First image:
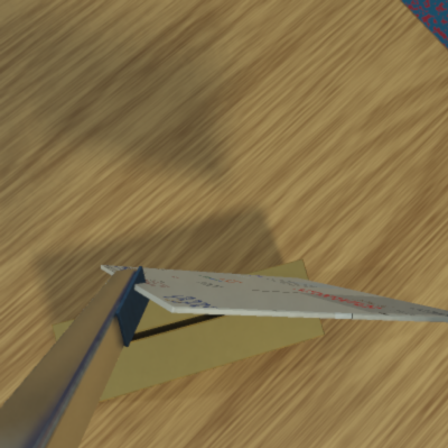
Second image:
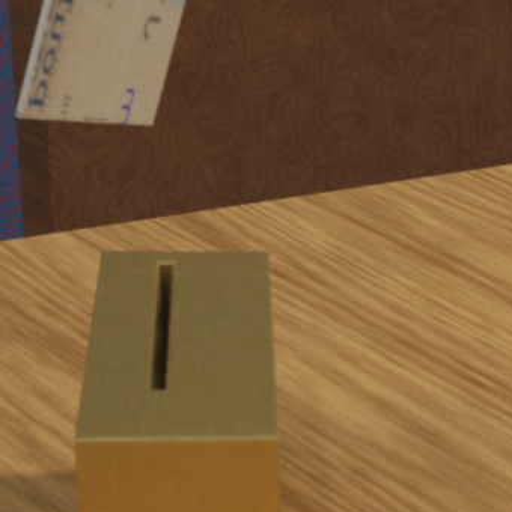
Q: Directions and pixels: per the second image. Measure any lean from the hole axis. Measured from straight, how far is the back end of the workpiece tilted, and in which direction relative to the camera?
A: 10°, away from the camera
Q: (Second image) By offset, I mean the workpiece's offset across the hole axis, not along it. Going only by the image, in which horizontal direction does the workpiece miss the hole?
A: Leftward
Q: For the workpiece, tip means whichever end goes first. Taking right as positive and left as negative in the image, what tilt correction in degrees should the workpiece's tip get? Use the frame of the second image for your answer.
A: 17°
